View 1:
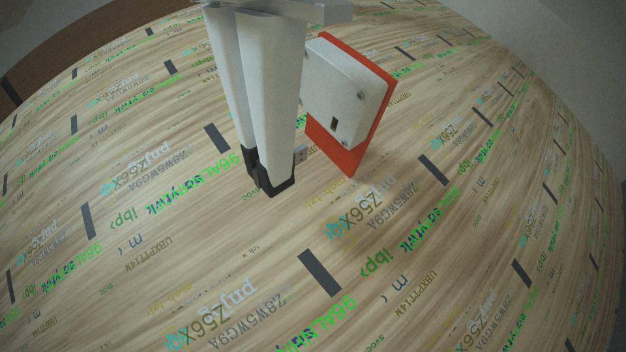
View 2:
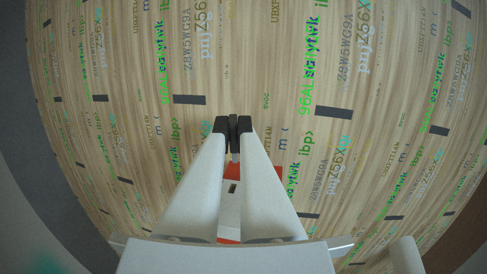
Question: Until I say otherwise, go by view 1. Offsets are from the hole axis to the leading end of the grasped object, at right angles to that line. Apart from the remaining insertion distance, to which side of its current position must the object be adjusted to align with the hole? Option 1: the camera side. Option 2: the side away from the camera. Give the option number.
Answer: 1
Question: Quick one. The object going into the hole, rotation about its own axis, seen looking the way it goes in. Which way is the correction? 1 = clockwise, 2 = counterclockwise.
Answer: 1
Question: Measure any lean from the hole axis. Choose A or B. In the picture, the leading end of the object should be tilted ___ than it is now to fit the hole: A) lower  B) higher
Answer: B
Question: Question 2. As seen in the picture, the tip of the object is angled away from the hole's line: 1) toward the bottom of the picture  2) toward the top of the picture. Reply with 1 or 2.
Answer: 1
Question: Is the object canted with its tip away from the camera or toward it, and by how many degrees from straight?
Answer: Tip away from the camera, 6°
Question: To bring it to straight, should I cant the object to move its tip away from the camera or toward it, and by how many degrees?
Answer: Tip toward the camera, 6°
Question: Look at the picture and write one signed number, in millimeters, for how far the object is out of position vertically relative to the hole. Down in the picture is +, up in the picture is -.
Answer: +6 mm
